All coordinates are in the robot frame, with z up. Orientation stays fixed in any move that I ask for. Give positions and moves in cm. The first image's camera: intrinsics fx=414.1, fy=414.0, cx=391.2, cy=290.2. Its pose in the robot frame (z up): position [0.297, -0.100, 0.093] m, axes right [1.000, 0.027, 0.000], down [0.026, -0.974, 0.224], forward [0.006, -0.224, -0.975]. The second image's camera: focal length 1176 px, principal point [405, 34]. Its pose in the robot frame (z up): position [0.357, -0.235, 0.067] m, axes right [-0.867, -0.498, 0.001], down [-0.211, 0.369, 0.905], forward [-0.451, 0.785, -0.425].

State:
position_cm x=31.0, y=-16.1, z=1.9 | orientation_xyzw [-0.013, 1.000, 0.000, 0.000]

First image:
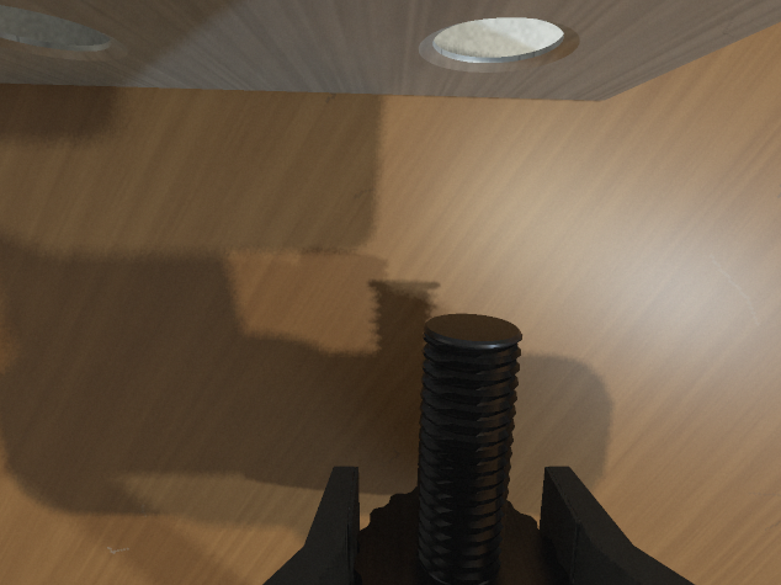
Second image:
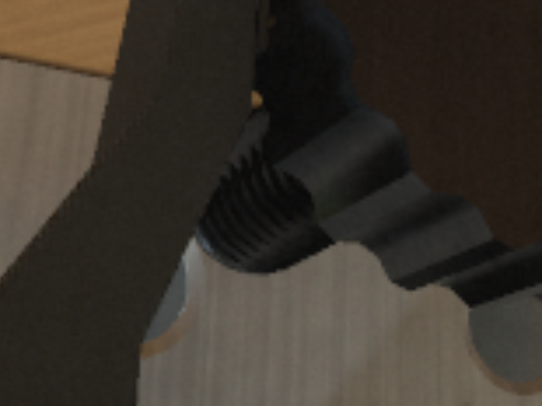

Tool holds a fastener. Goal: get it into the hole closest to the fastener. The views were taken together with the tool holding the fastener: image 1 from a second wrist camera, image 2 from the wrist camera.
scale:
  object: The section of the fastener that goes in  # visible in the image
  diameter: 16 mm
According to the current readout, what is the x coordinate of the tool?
31.0 cm
